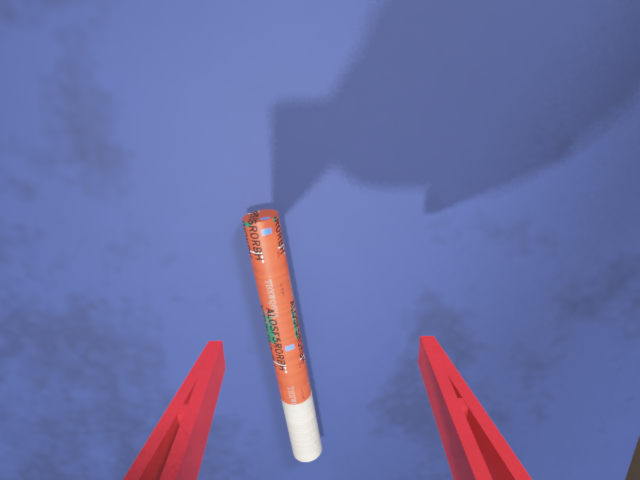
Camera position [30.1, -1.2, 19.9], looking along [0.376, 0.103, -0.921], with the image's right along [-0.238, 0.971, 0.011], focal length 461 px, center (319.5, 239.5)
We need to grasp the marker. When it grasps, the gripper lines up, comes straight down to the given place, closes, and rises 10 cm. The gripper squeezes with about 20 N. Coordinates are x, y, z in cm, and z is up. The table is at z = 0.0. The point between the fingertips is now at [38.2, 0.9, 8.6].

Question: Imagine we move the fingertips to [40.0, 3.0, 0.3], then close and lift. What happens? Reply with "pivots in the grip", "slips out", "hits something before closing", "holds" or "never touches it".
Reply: hits something before closing

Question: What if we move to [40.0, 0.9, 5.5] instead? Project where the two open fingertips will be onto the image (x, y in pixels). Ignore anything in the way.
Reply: [231, 339] and [386, 336]

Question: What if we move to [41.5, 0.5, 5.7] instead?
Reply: [212, 373] and [364, 369]

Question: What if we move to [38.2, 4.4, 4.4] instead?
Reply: [331, 304] and [480, 300]

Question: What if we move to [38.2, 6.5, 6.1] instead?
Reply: [389, 338] and [551, 335]
